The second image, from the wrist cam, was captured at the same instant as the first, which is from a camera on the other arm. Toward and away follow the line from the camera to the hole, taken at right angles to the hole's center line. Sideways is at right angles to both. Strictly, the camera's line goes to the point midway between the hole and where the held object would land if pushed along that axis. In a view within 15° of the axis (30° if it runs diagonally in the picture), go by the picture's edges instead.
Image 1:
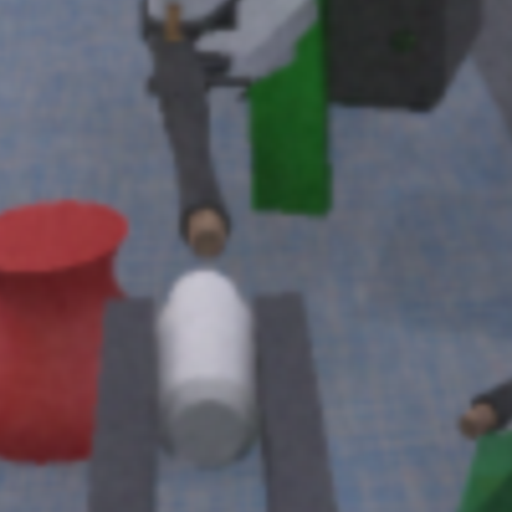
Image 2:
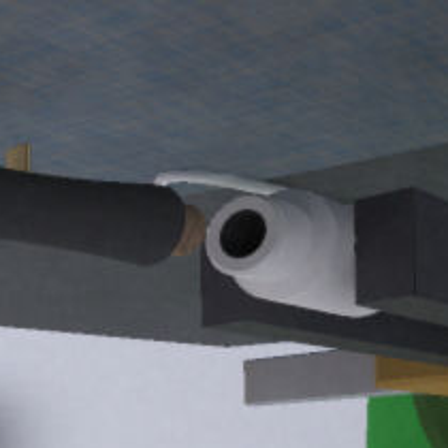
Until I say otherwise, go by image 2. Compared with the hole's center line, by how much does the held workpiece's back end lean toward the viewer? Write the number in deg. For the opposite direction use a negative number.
-2
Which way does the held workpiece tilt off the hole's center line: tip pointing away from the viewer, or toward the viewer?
Toward
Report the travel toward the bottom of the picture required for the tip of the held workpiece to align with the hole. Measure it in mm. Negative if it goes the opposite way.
-1.0
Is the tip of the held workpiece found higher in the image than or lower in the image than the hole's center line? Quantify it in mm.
Lower, 1.0 mm
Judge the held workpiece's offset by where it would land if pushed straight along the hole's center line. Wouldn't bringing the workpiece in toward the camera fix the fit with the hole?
No
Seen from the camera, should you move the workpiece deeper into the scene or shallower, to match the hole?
Deeper
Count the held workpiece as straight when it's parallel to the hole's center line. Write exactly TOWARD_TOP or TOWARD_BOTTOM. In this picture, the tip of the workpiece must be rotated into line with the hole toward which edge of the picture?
TOWARD_BOTTOM
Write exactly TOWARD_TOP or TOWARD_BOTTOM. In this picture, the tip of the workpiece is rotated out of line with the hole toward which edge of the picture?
TOWARD_TOP
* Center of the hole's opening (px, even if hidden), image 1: [203, 300]
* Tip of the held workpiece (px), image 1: [208, 244]
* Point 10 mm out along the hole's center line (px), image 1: [202, 262]
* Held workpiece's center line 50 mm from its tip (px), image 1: [180, 88]
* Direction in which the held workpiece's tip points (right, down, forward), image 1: [0.10, 0.33, -0.94]
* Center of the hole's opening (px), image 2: [242, 233]
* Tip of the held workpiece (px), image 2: [185, 230]
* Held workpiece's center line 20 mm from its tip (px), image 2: [28, 208]
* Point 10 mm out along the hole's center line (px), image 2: [186, 218]
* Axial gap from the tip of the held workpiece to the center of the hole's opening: 11.6 mm
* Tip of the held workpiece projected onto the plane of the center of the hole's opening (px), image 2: [250, 248]
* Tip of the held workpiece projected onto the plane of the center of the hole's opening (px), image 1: [210, 288]
